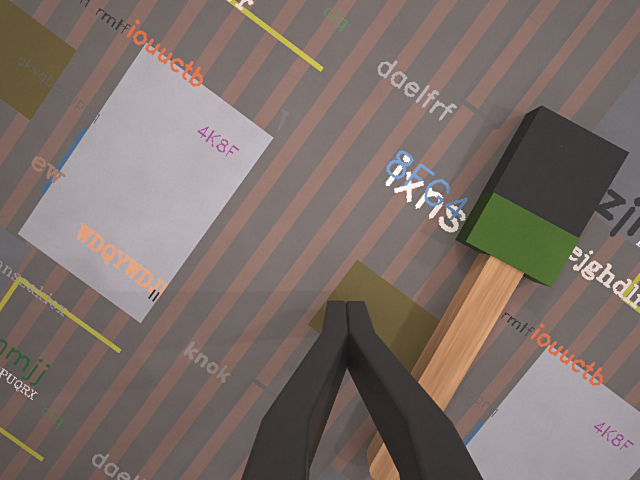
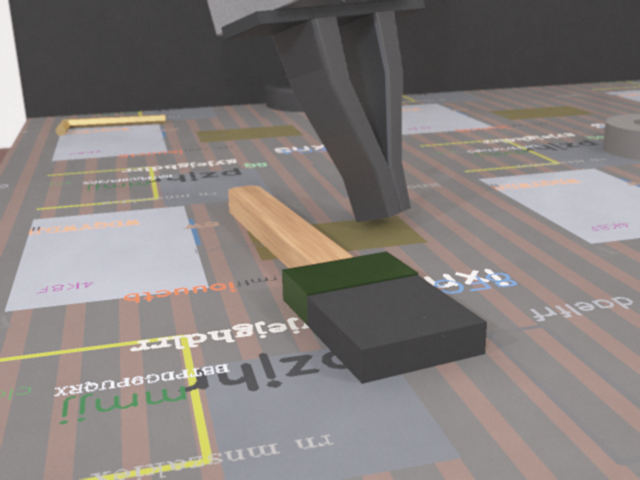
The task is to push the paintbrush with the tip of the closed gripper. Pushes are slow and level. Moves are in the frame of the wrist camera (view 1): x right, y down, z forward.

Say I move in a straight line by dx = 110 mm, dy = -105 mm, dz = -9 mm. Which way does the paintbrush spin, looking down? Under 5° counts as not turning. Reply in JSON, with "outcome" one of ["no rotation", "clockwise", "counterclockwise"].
{"outcome": "clockwise"}

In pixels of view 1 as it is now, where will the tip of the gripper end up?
[578, 102]

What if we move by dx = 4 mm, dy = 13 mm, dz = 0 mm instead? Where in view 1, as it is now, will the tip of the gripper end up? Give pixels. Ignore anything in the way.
[352, 346]

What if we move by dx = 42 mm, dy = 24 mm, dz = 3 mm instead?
[428, 366]

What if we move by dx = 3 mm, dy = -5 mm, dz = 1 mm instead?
[350, 309]

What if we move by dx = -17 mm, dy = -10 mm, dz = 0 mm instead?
[311, 299]

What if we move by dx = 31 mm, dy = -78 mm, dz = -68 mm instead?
[466, 110]
